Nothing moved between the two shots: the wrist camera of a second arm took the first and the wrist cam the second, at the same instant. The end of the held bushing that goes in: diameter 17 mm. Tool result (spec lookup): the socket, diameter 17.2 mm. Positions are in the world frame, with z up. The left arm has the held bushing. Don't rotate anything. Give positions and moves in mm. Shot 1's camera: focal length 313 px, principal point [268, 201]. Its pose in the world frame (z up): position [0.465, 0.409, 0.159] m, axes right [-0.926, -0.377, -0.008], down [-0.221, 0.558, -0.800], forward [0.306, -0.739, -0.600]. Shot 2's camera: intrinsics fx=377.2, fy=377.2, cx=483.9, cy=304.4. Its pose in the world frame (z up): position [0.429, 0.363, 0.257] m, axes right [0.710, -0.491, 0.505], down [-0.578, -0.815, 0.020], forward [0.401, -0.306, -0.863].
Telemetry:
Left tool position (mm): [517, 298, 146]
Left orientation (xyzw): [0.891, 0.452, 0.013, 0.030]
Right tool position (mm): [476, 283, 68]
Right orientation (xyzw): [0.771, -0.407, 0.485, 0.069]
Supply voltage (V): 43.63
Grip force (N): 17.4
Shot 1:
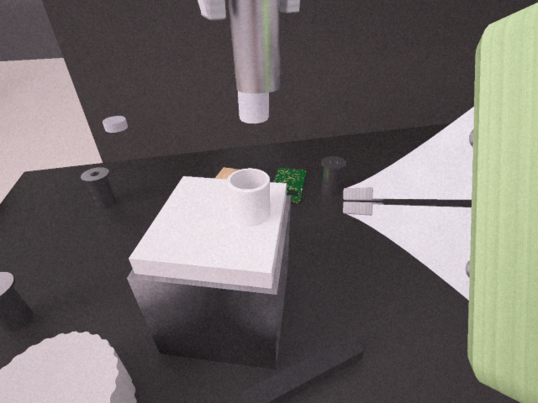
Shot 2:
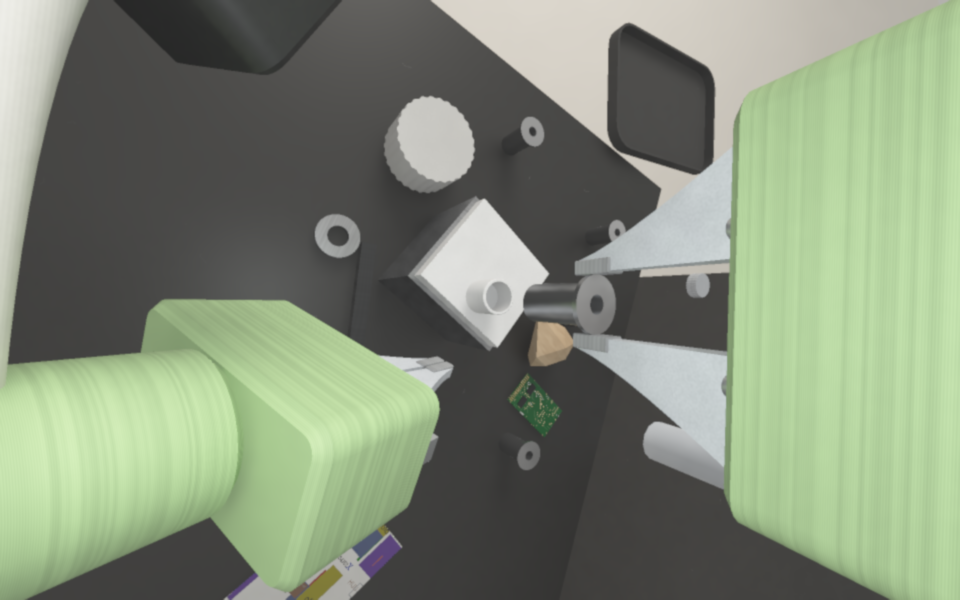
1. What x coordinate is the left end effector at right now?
517
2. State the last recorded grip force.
17.4 N
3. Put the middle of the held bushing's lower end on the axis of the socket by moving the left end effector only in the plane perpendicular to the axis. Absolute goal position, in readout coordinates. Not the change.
[525, 296, 146]
